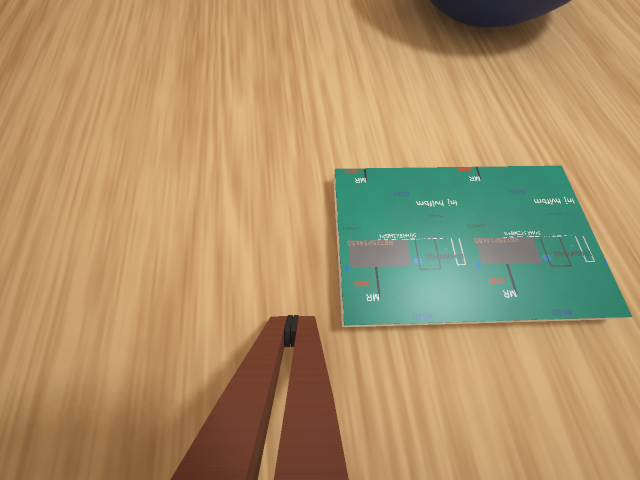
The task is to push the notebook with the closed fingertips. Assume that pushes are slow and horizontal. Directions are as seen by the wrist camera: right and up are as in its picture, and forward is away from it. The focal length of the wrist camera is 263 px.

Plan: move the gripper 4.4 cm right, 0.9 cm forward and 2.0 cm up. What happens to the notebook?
It slides along with almost no turn.

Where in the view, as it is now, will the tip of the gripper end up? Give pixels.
(385, 274)

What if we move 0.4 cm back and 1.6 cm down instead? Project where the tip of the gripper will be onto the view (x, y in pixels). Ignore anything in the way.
(292, 360)

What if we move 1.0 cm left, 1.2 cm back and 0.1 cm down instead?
(265, 335)

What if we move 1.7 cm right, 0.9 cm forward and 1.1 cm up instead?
(330, 294)

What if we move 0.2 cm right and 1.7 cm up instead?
(297, 283)
